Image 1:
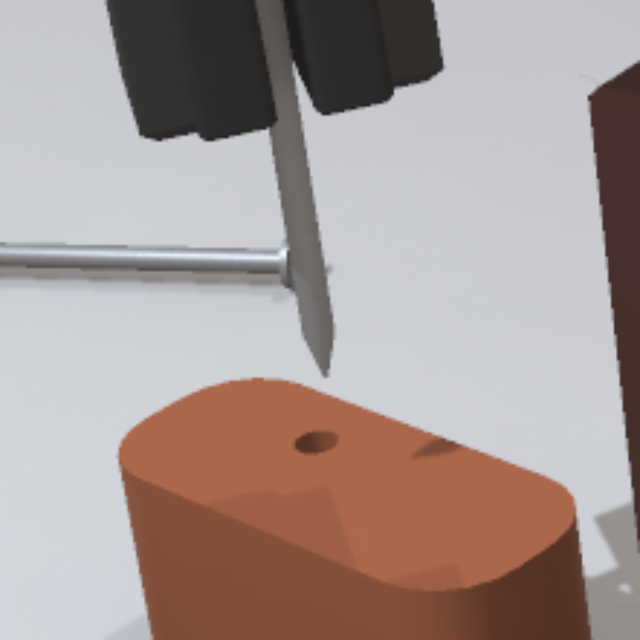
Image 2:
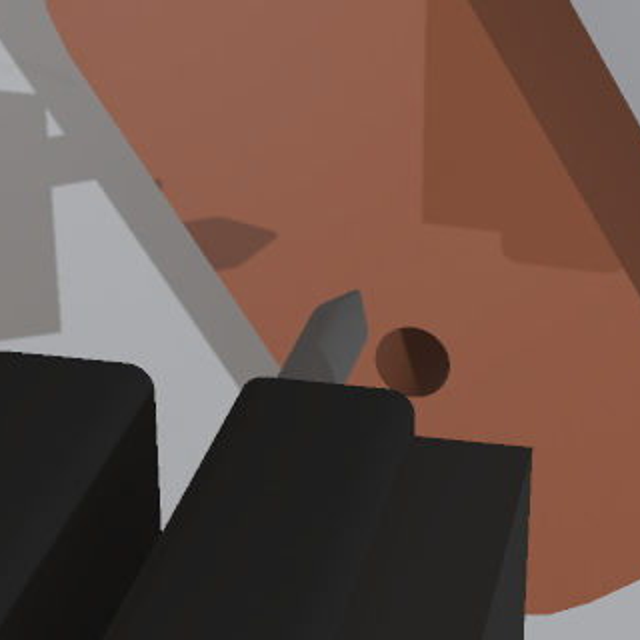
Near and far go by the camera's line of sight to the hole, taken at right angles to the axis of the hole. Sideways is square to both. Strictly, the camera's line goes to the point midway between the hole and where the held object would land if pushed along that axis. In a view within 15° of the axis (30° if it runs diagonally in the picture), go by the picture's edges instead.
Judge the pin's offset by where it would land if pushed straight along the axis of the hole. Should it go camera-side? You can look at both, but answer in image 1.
No.

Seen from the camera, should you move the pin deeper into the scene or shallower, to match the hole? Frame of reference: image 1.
Deeper

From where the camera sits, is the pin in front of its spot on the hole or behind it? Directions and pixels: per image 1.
in front

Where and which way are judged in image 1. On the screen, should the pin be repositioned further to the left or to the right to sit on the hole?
It should be repositioned further to the left.

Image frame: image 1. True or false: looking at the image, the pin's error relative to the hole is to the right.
True

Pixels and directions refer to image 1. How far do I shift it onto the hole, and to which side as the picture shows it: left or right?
1.9 mm to the left

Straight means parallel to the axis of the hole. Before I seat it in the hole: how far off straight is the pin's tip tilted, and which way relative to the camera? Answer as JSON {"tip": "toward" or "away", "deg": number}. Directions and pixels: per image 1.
{"tip": "toward", "deg": 3}
